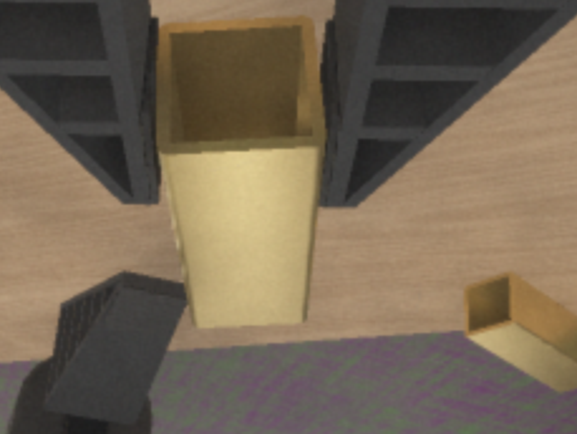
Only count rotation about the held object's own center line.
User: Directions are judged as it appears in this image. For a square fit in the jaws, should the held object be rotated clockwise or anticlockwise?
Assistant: Clockwise
